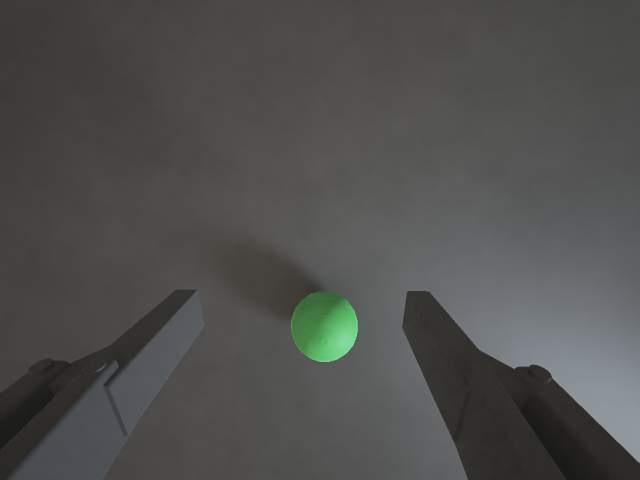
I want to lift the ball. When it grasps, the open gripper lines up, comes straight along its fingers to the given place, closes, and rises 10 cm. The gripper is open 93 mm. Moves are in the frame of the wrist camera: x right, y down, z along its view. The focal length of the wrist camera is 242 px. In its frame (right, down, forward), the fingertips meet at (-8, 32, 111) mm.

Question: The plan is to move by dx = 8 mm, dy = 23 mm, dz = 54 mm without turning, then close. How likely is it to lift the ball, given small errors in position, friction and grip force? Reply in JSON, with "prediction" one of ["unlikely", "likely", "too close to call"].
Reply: {"prediction": "likely"}

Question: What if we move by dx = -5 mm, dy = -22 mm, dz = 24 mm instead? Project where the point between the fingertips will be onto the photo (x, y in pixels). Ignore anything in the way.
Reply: (297, 258)
